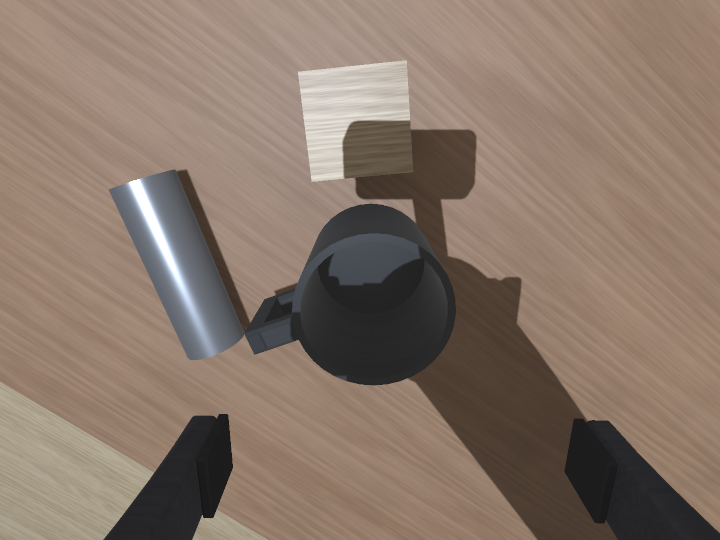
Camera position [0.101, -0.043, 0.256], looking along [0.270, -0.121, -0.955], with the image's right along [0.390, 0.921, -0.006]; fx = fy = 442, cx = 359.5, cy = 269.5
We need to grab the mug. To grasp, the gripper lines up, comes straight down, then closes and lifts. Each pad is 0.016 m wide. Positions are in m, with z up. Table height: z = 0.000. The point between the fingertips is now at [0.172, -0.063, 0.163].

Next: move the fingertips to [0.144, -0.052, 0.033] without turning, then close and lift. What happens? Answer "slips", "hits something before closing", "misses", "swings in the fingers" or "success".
slips

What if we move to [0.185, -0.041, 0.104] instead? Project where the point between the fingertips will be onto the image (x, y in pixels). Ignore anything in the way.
[454, 345]

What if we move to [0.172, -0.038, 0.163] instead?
[495, 409]
